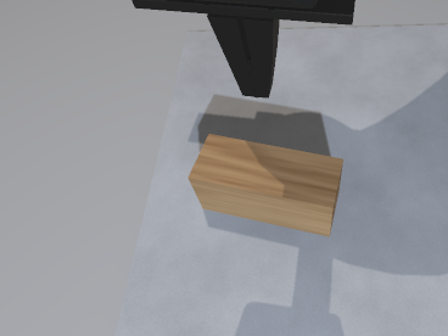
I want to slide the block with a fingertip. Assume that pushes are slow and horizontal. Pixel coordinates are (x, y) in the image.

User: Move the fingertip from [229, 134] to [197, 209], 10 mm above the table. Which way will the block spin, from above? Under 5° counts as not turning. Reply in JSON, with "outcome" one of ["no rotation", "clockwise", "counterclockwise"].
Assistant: {"outcome": "counterclockwise"}
